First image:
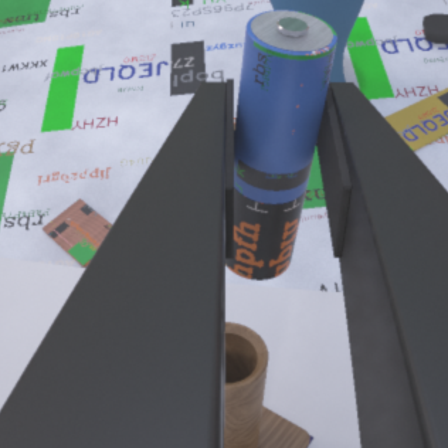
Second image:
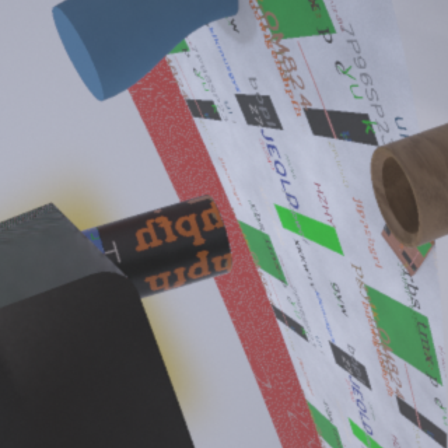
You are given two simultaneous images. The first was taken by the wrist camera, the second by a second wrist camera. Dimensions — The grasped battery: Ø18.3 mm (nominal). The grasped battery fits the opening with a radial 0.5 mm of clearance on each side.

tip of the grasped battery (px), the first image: (256, 254)
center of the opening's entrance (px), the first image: (226, 354)
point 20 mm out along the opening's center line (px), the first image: (228, 313)
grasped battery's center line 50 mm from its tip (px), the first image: (282, 92)
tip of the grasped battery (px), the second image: (219, 232)
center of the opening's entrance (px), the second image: (394, 197)
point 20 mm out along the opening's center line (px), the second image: (322, 224)
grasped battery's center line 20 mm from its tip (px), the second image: (135, 257)
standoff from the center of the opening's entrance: 44.3 mm
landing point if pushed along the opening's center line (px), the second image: (390, 172)
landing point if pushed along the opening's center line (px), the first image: (247, 354)

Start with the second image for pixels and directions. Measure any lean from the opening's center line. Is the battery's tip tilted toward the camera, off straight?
No.

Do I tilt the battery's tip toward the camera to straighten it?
Yes.

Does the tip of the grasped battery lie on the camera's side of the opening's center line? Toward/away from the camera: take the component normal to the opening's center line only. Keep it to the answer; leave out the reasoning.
yes

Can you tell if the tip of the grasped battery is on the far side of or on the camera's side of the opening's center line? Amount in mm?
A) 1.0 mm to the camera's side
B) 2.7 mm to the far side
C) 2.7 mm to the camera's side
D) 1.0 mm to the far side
C

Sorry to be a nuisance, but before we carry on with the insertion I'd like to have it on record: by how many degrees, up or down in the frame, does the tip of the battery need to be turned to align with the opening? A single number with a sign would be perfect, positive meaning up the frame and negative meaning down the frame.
+3°

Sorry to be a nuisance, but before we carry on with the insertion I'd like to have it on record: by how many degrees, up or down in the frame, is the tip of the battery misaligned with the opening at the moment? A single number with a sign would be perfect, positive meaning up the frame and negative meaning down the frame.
-3°

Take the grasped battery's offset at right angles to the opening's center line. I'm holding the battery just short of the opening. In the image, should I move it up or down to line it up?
down

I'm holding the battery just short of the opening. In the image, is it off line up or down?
up
